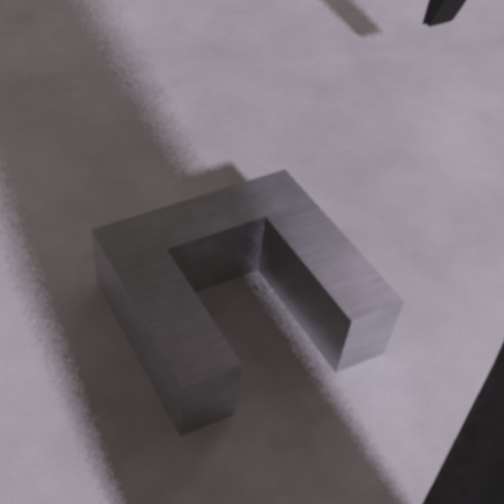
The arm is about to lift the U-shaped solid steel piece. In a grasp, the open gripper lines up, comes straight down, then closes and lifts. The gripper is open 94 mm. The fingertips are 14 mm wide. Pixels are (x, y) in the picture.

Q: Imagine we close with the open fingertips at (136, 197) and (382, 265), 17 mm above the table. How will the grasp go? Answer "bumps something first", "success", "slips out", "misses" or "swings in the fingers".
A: slips out
